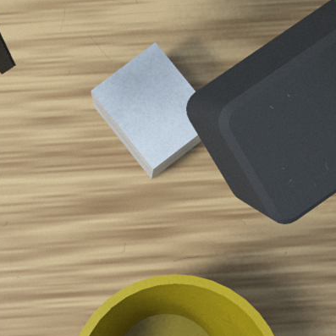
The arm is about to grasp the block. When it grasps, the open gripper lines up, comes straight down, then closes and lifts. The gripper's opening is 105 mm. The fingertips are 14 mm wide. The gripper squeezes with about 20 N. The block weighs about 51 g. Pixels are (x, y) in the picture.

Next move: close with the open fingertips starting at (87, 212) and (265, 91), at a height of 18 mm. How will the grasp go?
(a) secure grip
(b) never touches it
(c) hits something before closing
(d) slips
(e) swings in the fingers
a
